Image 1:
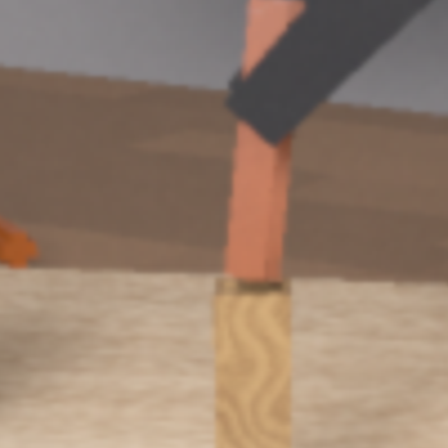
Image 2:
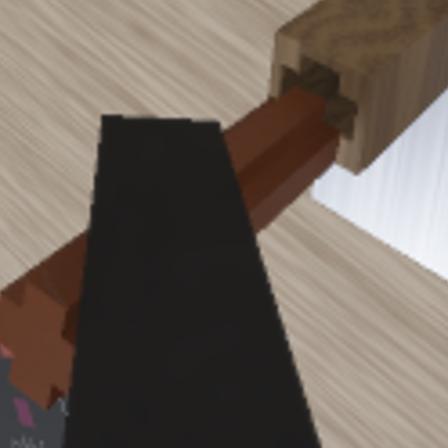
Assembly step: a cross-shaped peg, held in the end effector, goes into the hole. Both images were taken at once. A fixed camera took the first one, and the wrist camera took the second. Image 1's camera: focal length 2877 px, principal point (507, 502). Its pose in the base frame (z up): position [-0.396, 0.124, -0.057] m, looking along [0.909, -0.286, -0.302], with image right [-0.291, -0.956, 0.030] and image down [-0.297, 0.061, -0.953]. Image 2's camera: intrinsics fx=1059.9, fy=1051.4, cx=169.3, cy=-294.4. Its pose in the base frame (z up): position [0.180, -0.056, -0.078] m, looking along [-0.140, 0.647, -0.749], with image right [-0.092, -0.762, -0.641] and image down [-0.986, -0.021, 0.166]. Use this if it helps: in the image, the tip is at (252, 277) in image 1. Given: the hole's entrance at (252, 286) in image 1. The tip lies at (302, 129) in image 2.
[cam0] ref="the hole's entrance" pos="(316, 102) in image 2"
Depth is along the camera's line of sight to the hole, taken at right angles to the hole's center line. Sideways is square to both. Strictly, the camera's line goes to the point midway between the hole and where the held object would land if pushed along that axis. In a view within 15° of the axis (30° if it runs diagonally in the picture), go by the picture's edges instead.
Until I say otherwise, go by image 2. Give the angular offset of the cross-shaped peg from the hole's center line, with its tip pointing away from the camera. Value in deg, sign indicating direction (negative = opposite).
11
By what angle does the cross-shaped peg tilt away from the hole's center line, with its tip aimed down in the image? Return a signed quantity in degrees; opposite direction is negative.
1
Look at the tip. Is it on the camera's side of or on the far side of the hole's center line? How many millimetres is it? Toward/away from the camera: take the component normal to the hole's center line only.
far side, 2.5 mm
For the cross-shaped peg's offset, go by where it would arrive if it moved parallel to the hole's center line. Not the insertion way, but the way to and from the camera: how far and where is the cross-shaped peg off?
2.5 mm too far from the camera
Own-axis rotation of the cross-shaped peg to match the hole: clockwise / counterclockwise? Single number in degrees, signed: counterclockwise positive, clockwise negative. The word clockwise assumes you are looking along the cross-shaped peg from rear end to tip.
1
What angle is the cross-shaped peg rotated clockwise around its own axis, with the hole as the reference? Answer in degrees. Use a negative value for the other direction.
1
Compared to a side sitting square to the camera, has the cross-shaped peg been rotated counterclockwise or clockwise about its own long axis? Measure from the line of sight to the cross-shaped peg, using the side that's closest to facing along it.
counterclockwise
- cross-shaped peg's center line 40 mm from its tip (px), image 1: (272, 57)
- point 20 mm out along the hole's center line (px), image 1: (253, 178)
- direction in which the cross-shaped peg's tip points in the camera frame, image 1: [-0.10, 0.99, 0.14]
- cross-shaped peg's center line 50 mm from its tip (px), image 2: (40, 343)
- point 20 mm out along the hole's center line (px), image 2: (219, 182)
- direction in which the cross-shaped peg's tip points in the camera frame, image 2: [0.55, -0.03, 0.83]
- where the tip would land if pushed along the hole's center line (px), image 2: (312, 121)
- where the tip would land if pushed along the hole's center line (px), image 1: (251, 289)
